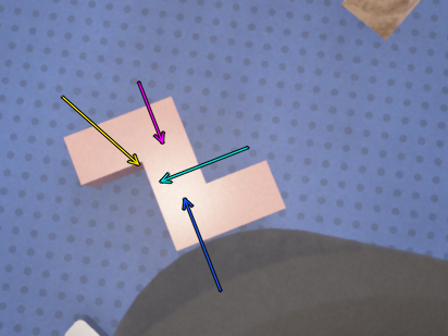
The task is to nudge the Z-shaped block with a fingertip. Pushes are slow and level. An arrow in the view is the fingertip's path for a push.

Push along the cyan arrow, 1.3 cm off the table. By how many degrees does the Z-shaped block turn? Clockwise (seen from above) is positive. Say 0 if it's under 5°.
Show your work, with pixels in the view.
The push goes from (247, 147) to (161, 181).
In the view, it goes mostly left.
The center of mass is at (174, 175).
The push's line passes through the center of mass.
Pushing left, through the center of mass, slides it with almost no turn.
Answer: 0
